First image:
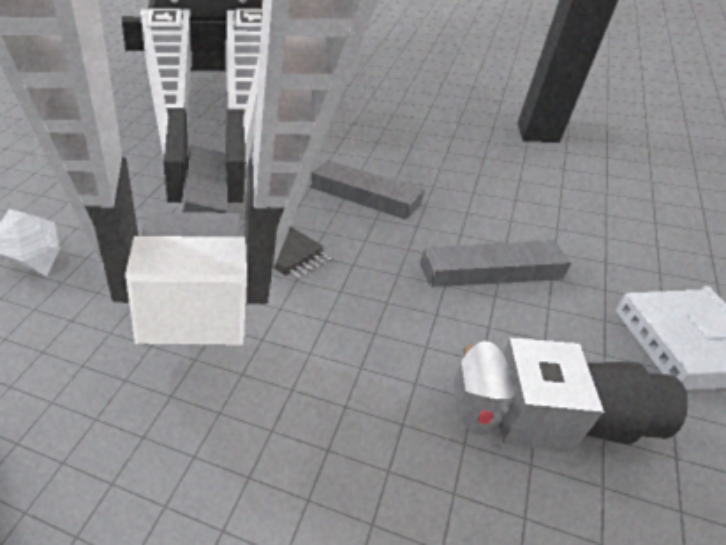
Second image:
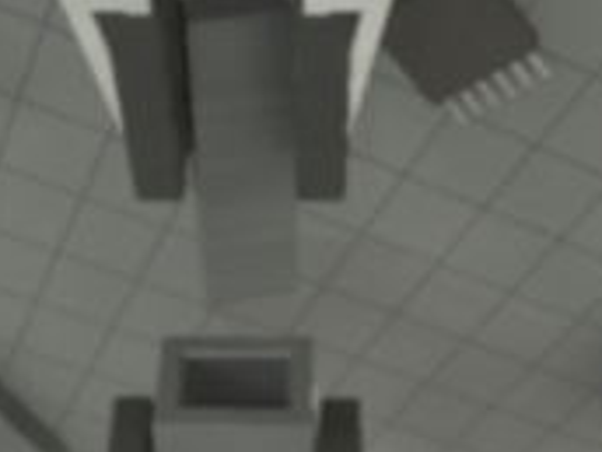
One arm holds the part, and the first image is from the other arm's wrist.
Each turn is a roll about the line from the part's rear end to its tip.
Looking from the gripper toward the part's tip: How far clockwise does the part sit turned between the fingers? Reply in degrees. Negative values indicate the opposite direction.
-13.8
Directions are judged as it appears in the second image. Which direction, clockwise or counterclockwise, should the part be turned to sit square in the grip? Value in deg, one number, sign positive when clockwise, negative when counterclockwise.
+13.8
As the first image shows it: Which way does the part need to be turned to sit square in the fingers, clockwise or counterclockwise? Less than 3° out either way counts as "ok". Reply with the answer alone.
Counterclockwise
